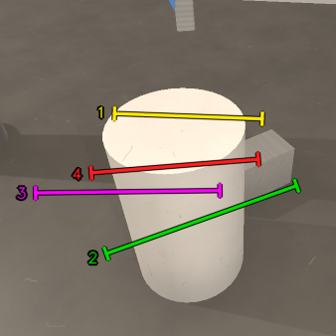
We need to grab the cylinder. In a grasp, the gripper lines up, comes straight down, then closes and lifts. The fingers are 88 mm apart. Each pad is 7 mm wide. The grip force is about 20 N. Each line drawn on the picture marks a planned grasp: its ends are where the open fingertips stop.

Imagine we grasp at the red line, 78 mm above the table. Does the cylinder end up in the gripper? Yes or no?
Yes
